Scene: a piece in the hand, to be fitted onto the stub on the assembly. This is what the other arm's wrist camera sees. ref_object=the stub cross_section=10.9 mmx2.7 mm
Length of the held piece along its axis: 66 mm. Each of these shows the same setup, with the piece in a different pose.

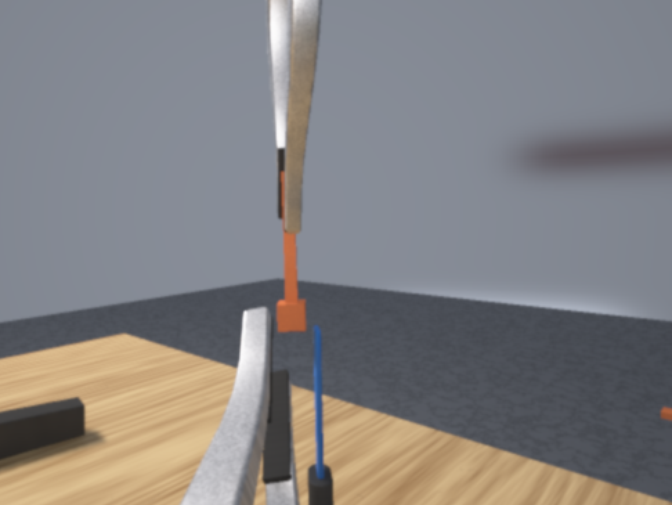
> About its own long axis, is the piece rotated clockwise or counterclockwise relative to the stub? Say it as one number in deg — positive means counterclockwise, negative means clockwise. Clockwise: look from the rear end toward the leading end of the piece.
-3

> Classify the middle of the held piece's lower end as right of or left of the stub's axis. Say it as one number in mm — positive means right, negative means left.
-10

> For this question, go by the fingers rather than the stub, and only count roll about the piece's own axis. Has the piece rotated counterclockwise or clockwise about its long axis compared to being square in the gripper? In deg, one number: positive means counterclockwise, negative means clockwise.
-10

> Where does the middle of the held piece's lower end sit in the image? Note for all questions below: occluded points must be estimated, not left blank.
[292, 327]

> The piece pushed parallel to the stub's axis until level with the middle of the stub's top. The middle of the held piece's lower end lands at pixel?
[292, 330]

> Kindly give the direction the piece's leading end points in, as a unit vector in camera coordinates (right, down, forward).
[0.03, 1.00, -0.08]

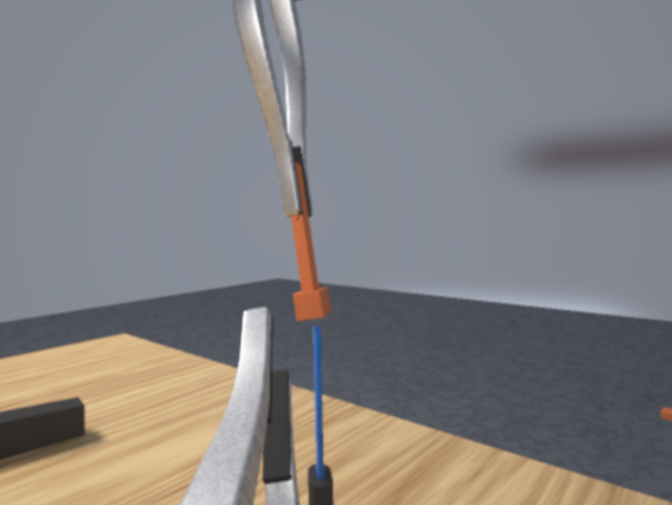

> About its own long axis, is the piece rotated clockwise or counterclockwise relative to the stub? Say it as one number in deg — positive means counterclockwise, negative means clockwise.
-15

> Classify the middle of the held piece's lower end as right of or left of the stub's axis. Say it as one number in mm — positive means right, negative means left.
-1

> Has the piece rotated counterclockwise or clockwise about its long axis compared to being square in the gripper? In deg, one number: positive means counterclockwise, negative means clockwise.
3

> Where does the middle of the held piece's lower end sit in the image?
[314, 316]

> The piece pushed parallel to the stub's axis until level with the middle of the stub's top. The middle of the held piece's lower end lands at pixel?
[314, 329]

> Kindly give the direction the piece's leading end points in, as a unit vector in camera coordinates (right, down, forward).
[0.14, 0.98, -0.10]

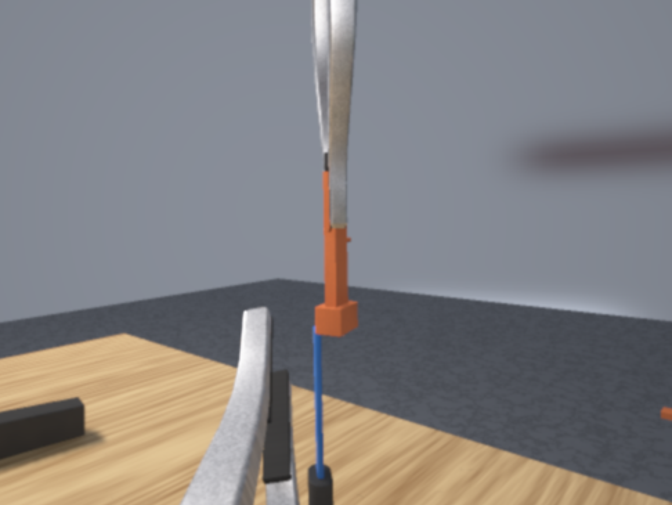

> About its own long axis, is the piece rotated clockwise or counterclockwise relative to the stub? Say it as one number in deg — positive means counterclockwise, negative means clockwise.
-30

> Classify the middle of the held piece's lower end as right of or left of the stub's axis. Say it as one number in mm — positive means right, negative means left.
8

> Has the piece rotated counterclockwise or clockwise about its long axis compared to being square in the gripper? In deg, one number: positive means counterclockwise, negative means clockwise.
-30

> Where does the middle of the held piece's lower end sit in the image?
[337, 330]

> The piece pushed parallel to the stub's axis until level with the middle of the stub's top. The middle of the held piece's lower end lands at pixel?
[337, 331]

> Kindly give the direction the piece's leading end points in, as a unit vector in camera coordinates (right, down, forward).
[0.01, 1.00, -0.01]

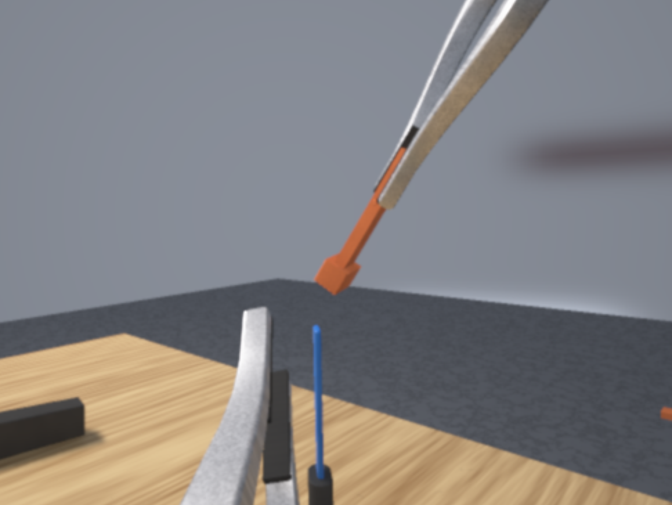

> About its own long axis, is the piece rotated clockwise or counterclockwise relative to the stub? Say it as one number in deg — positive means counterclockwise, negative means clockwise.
-26

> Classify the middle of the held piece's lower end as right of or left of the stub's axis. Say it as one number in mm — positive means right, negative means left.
7

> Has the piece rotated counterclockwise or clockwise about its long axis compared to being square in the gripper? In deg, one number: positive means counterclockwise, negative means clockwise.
-24

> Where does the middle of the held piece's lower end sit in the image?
[332, 283]

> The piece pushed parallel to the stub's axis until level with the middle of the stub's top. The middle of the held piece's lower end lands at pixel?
[333, 324]

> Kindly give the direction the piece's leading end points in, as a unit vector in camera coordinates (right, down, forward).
[-0.45, 0.85, 0.29]
